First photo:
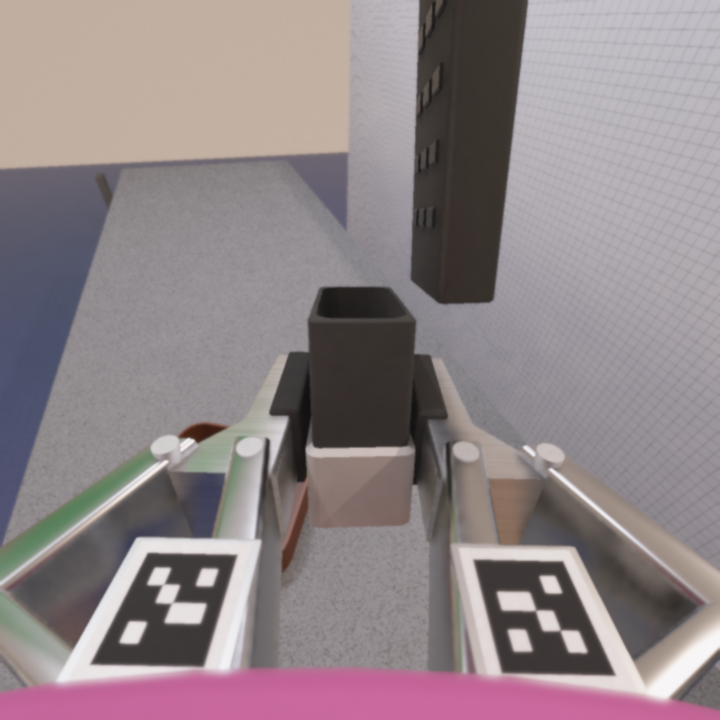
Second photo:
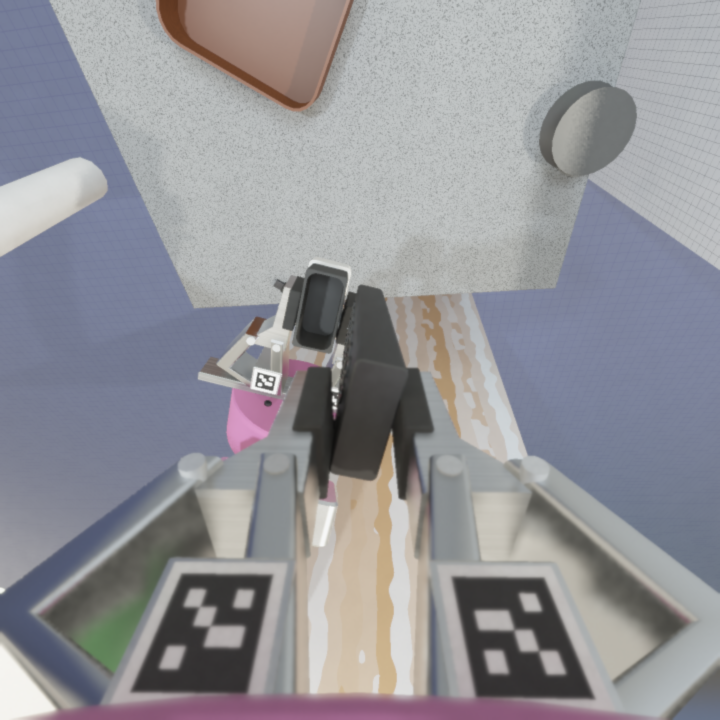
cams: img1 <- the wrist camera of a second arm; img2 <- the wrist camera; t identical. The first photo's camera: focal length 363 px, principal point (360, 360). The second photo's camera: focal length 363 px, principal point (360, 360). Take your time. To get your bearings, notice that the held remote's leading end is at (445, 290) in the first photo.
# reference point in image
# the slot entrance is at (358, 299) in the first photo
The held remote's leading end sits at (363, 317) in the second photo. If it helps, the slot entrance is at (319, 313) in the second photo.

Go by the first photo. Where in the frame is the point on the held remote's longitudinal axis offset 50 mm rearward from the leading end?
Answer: (462, 40)

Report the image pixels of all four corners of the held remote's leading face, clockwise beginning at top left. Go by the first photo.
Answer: (411, 280), (450, 279), (493, 302), (439, 304)

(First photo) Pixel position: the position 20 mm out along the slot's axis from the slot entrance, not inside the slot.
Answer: (359, 209)

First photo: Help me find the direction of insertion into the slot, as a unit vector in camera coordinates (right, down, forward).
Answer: [-0.01, 0.94, 0.35]

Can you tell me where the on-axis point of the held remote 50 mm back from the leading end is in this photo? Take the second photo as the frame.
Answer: (364, 350)

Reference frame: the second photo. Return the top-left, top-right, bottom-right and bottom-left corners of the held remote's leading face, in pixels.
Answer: (359, 284), (382, 290), (367, 348), (345, 343)

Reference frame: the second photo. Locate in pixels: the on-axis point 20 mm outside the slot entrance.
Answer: (316, 323)

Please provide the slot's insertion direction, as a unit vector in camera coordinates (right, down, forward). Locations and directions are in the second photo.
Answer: [-0.03, -0.35, 0.94]

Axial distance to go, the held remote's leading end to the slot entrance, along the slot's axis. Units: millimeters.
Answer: 1.8 mm

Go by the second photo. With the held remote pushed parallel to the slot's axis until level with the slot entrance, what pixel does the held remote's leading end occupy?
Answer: (363, 316)

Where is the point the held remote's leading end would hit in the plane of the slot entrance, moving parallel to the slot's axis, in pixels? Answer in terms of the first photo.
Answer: (445, 297)

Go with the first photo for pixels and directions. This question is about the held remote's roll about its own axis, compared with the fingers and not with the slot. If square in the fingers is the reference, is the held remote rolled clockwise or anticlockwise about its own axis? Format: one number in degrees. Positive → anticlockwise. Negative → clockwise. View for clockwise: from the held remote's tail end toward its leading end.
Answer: -13

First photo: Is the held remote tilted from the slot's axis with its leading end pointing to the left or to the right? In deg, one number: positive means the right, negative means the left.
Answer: 1

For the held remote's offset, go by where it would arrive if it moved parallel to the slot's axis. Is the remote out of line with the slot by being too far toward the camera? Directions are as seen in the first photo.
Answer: No

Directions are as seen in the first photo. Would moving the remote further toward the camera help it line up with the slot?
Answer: Yes

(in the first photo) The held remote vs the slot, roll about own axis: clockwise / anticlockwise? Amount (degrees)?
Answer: Anticlockwise, 1°

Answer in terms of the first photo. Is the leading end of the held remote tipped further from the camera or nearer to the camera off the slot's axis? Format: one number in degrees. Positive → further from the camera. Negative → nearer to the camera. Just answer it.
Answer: 1

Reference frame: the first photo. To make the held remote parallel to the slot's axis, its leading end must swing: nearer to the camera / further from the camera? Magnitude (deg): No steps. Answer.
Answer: Nearer, 1°

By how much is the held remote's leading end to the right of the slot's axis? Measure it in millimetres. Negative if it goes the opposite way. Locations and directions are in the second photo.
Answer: 22.2

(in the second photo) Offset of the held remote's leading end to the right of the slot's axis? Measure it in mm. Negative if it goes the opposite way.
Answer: 22.2
